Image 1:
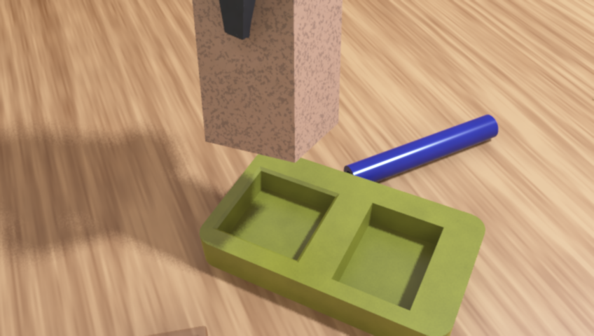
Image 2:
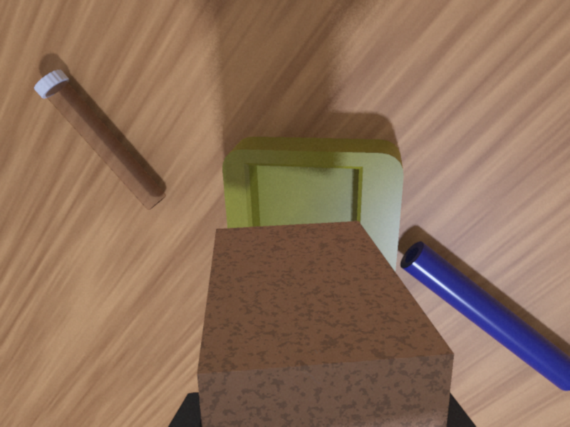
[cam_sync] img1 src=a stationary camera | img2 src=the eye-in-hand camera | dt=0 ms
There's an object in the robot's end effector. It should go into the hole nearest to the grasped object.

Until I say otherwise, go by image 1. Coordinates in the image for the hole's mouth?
(277, 210)
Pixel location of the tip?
(274, 132)
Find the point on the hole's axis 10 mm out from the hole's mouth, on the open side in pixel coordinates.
(276, 200)
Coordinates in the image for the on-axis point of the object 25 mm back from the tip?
(272, 91)
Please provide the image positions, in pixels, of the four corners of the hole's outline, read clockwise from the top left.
(260, 168), (335, 194), (296, 258), (216, 226)
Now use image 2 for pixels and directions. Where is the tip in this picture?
(289, 288)
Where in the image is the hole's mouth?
(302, 218)
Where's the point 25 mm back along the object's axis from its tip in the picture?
(296, 321)
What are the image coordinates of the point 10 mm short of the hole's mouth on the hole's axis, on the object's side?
(300, 227)
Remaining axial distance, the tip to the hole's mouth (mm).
66.2 mm
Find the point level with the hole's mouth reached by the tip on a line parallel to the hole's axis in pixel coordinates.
(309, 218)
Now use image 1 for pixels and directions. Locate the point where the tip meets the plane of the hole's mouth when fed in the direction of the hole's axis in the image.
(280, 206)
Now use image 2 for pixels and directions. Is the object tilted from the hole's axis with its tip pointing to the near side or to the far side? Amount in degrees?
10 deg to the far side
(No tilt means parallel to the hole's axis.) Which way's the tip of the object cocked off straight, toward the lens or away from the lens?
Away
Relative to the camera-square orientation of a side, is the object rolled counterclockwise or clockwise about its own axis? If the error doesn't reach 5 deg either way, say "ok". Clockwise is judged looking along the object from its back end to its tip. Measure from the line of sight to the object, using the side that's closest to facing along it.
Clockwise
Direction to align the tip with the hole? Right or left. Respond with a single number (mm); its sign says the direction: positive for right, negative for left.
-3.7
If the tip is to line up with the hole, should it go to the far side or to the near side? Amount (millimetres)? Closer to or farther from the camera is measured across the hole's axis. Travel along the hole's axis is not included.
1.2 mm to the far side
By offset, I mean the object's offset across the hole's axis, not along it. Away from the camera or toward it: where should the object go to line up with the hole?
Away from it
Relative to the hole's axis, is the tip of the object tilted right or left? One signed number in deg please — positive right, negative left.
-13
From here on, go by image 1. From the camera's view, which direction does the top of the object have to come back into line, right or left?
Left
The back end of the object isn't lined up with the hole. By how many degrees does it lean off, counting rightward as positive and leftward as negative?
+3°
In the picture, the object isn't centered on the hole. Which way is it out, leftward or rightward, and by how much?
Rightward, 1.9 mm
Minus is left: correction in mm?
-1.9 mm
